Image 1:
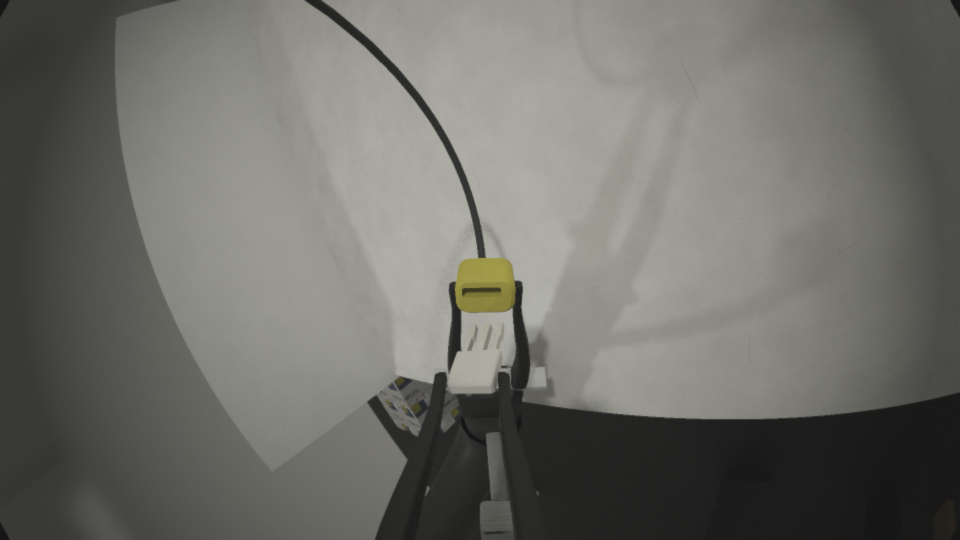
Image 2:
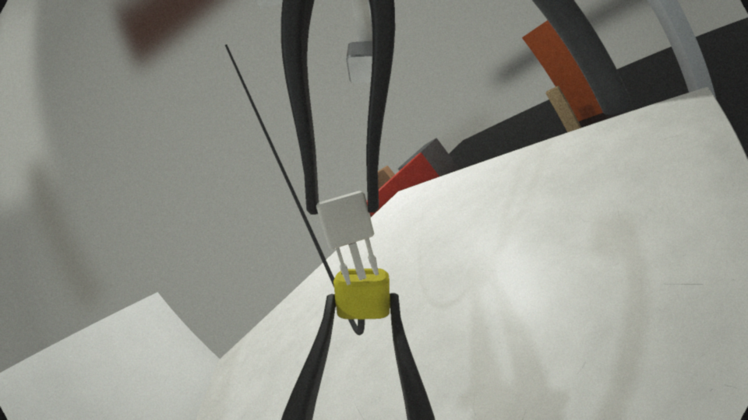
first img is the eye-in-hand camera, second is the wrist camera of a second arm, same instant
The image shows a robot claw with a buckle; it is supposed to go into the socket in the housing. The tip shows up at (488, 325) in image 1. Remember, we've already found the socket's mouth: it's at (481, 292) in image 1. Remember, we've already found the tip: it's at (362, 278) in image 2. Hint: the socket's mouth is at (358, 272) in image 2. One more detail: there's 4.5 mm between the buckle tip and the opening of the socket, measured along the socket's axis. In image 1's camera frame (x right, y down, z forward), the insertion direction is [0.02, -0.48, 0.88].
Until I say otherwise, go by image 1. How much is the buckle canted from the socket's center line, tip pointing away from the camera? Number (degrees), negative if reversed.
-6

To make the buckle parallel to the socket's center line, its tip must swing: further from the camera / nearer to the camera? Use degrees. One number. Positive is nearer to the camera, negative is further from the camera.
-6

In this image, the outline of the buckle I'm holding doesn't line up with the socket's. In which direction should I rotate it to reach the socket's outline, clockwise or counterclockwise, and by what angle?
Clockwise, 15°.

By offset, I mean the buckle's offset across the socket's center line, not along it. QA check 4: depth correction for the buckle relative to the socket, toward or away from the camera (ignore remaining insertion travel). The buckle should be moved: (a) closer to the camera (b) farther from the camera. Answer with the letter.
a

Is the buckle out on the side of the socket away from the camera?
Yes

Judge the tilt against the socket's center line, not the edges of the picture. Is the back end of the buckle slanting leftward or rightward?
It slants leftward.

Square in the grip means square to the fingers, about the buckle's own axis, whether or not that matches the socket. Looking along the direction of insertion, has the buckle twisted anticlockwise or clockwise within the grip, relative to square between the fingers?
anticlockwise

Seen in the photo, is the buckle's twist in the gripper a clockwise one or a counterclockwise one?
It's a counterclockwise twist.
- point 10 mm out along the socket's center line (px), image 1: (481, 303)
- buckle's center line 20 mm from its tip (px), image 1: (480, 353)
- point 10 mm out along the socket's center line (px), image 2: (357, 255)
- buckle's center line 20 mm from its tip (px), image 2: (351, 241)
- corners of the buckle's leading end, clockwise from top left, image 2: (345, 281), (376, 271), (378, 274), (347, 285)
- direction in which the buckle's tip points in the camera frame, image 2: [0.23, 0.94, 0.25]
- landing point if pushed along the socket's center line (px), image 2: (362, 286)
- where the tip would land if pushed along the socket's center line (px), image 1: (488, 320)

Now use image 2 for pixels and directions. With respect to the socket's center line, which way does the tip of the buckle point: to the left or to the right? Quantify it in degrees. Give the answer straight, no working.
12° right

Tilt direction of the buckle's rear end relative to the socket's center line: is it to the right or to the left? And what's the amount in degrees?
12° left

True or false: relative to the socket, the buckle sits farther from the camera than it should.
False

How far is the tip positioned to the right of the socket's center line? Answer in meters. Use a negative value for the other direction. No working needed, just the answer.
0.0017

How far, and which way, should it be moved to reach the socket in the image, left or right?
1.7 mm left
